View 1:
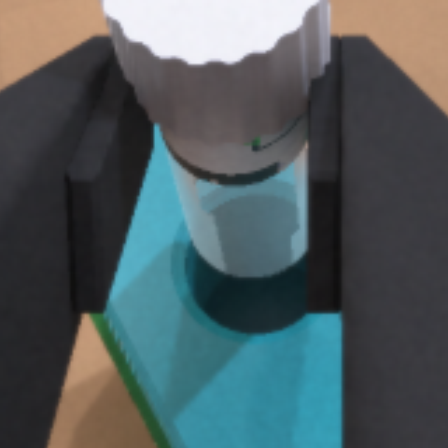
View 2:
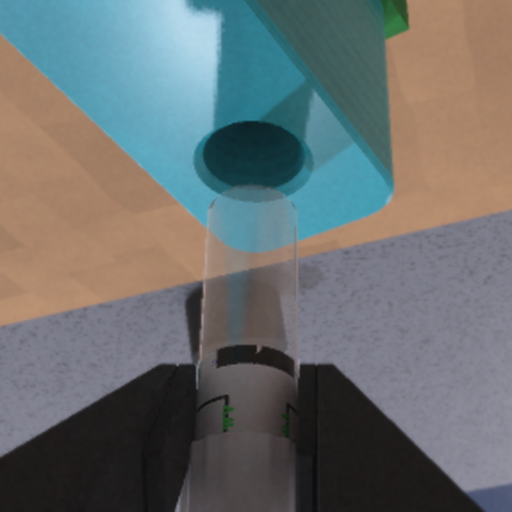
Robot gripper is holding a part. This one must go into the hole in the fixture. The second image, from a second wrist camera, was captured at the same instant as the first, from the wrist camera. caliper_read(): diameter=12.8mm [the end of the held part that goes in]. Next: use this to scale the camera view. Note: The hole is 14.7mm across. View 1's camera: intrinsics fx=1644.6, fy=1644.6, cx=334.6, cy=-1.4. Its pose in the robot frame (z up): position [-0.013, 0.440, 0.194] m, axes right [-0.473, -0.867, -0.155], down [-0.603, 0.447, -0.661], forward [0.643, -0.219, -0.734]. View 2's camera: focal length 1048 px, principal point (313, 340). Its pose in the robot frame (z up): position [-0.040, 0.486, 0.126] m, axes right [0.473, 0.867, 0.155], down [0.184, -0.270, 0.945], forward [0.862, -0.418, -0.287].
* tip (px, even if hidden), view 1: (253, 217)
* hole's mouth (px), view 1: (256, 259)
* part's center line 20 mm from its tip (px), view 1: (241, 141)
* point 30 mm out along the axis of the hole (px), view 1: (240, 150)
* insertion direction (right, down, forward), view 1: [0.00, 0.45, 0.89]
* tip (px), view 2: (253, 211)
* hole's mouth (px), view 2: (253, 163)
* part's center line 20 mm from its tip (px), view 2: (249, 328)
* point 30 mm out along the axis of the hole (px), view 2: (247, 338)
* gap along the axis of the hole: 7.2 mm
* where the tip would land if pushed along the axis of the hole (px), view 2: (254, 172)
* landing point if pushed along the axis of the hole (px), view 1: (256, 240)
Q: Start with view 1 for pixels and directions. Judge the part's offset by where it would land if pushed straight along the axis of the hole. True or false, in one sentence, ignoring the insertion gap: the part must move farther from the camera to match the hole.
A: False, it must not move farther from the camera.
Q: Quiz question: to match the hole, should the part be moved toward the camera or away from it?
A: Toward it
